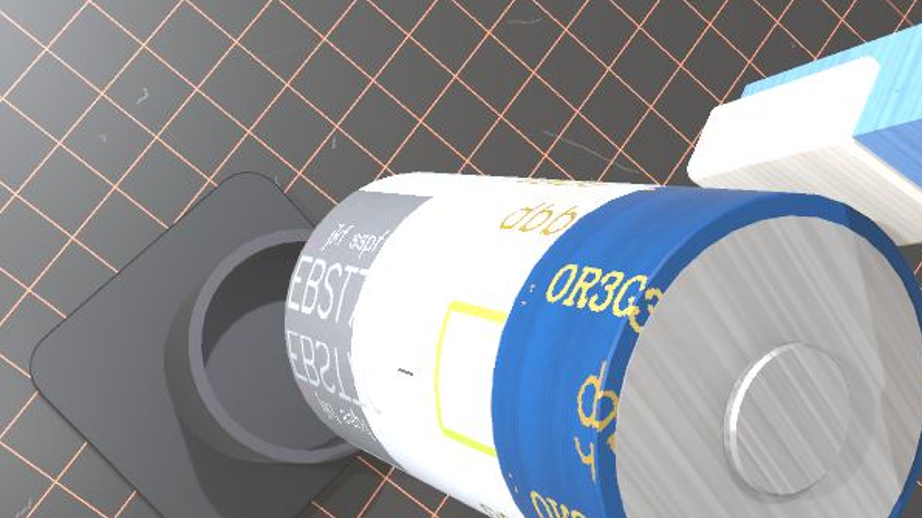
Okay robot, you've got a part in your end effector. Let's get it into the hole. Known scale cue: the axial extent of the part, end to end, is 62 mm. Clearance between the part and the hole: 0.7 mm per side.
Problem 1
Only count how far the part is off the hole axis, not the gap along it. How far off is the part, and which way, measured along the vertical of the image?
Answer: 2.4 mm toward the bottom
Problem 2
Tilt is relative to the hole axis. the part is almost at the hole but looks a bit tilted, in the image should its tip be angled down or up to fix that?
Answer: its tip should be angled down.
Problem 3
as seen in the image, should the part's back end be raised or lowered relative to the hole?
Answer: it should be raised.
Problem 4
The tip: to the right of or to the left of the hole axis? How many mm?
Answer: Left, 1.2 mm
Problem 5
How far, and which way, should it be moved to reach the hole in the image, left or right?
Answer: 1.2 mm right
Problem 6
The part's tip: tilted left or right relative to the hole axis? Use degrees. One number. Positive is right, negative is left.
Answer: -9
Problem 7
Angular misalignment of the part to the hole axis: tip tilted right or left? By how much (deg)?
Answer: Left, 9 degrees
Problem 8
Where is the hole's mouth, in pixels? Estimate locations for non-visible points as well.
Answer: (307, 345)
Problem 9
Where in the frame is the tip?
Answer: (418, 317)
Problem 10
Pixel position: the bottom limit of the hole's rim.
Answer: (306, 450)
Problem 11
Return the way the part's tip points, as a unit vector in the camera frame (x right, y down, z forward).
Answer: [-0.47, -0.17, 0.86]
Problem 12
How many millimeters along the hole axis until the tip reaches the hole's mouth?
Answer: Unclear when looking along the axis: roughly 60 to 83 mm. A side view would settle it.
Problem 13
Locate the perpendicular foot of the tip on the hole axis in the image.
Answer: (429, 296)
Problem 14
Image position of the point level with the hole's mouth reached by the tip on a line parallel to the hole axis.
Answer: (300, 359)
